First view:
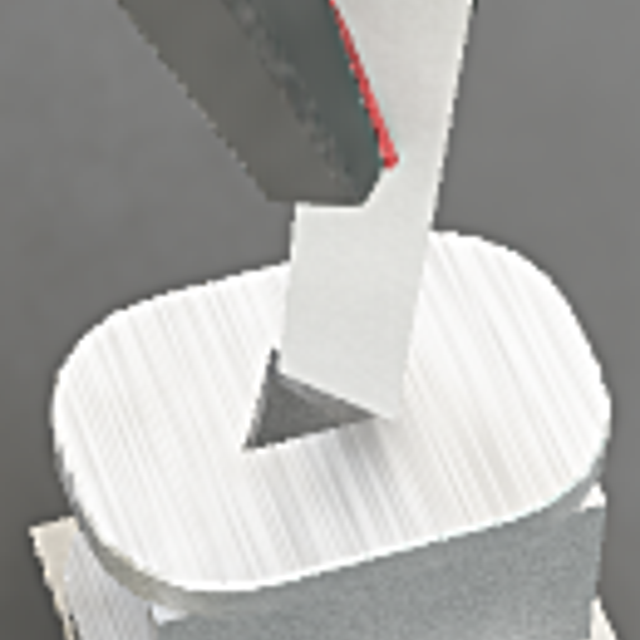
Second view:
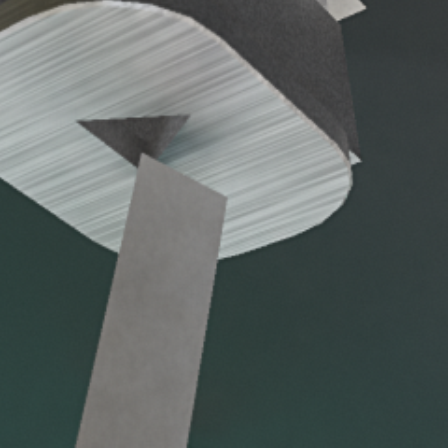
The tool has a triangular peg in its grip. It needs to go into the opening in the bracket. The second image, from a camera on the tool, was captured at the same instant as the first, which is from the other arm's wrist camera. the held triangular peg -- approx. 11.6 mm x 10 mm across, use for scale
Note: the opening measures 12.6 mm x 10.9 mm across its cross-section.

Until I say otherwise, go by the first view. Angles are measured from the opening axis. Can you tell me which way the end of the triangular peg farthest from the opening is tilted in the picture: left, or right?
Right
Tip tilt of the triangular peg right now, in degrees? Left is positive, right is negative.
+3°
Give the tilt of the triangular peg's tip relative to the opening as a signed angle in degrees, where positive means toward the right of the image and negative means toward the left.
-3°
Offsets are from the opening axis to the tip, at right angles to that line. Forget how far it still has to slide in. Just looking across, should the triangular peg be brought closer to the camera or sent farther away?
closer
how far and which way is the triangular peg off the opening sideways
5 mm right
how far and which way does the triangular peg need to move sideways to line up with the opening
5 mm left
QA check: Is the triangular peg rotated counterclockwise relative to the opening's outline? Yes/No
No
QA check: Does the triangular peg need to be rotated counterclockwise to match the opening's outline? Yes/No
Yes
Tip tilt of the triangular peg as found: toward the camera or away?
As found, the tip is tilted 13° away from the camera.
